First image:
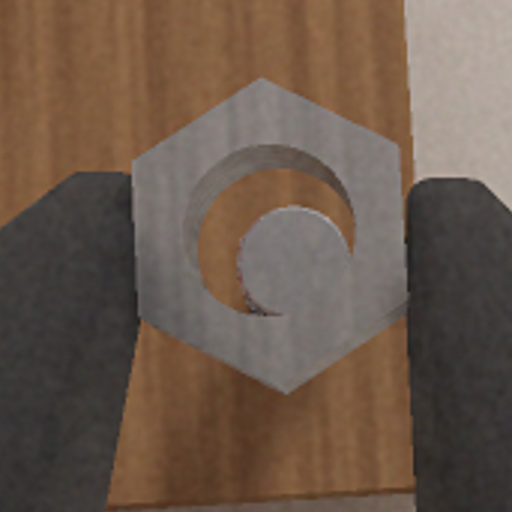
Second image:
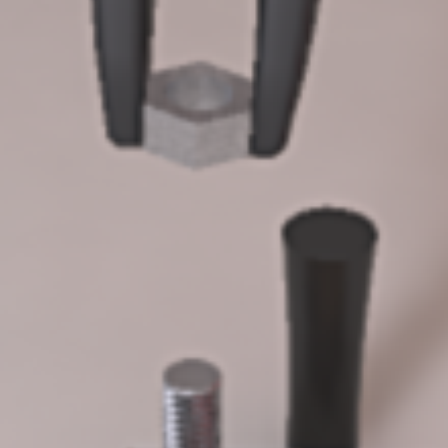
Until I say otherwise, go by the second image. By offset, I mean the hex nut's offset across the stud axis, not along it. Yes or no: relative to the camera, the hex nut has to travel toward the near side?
Yes

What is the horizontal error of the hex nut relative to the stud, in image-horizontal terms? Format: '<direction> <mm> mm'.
right 0.8 mm
